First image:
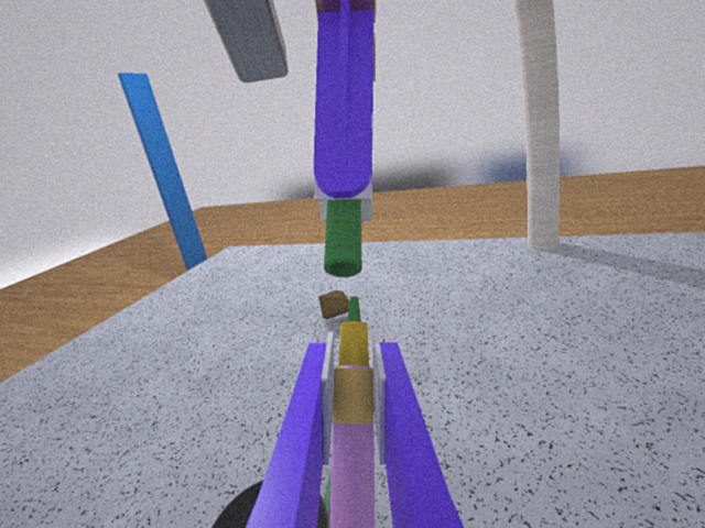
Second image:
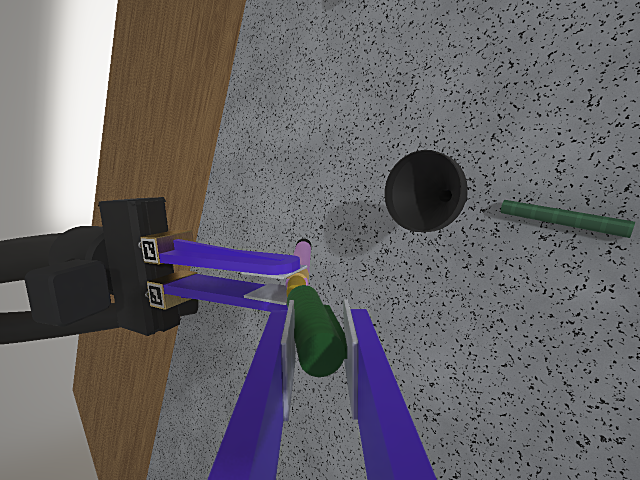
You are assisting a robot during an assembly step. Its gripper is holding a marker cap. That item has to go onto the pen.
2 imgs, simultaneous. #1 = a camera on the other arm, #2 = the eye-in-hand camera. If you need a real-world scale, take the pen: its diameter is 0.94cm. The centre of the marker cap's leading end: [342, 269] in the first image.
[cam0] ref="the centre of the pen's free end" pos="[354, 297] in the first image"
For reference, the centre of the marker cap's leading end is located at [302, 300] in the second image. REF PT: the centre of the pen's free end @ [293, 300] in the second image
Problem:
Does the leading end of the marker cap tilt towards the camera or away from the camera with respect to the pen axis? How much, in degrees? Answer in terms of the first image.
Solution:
10° towards

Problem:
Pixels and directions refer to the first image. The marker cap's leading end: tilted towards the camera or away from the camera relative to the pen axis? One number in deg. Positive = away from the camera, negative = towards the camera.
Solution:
-10

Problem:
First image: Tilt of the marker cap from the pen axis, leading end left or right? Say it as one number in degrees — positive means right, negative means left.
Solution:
0

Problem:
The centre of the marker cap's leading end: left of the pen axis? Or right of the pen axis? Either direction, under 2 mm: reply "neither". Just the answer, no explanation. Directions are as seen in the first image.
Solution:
left

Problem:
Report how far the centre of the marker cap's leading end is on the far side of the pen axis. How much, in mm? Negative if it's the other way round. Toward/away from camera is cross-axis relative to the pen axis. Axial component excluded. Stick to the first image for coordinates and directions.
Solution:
4.9

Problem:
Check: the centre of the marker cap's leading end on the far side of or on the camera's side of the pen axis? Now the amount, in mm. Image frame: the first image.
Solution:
4.9 mm to the far side
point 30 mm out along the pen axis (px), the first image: [355, 215]
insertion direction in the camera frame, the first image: [-0.01, 0.92, -0.39]
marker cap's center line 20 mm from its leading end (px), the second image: [310, 321]
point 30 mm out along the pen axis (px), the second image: [288, 332]
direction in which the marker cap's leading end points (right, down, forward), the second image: [-0.18, -0.14, 0.97]
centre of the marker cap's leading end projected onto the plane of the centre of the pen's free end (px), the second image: [304, 290]
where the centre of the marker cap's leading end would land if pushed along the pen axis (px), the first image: [342, 300]
